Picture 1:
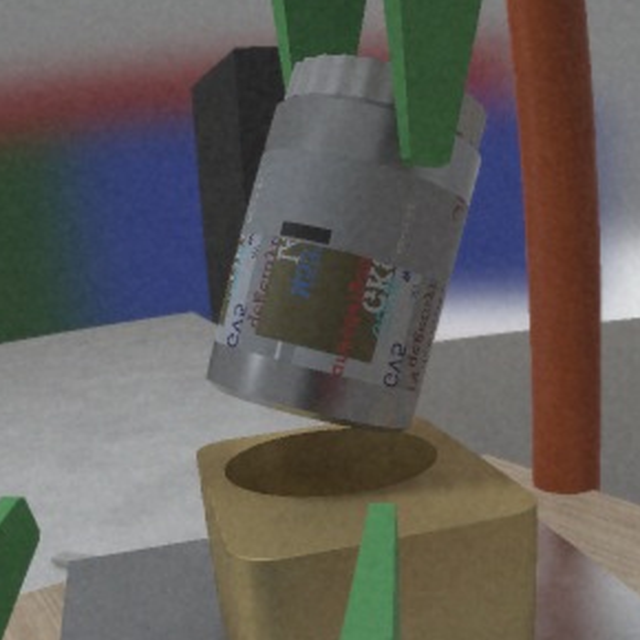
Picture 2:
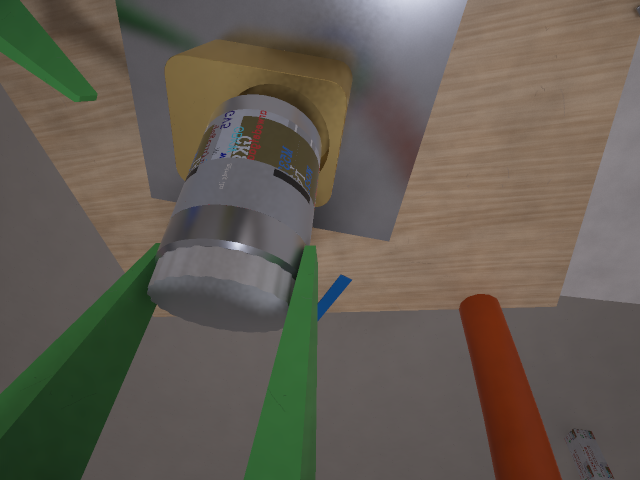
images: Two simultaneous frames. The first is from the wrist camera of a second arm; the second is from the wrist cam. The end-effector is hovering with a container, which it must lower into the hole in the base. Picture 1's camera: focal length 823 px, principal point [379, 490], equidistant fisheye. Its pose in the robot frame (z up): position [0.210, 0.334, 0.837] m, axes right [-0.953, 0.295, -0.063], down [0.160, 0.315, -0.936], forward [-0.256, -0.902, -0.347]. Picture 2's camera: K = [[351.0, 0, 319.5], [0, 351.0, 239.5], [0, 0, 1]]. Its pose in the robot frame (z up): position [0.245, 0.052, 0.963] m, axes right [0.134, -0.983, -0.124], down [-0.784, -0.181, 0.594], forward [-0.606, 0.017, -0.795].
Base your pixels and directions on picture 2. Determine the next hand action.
Tilt the container's rear end 20.7 degrees up in the image, pivoting on its leading end. Move the container 7 mm down in the image. Then slide it straight in.
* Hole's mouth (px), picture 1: [330, 458]
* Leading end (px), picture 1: [307, 406]
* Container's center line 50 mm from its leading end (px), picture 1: [348, 247]
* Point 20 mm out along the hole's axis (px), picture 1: [325, 396]
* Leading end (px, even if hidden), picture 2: [266, 142]
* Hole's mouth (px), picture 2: [275, 141]
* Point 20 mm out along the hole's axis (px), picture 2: [267, 154]
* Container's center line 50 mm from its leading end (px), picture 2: [248, 212]
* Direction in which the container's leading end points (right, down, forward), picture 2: [0.09, -0.84, 0.53]
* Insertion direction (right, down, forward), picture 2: [0.12, -0.59, 0.80]
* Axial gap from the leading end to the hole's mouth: 18 mm
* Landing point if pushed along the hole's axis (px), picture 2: [273, 131]
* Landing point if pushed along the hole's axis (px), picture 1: [312, 463]

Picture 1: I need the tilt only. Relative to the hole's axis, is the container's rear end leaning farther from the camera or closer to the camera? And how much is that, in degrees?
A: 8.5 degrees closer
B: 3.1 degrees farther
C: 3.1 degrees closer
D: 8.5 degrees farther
D

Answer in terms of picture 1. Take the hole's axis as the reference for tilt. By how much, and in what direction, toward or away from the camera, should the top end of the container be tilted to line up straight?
8.5° toward the camera
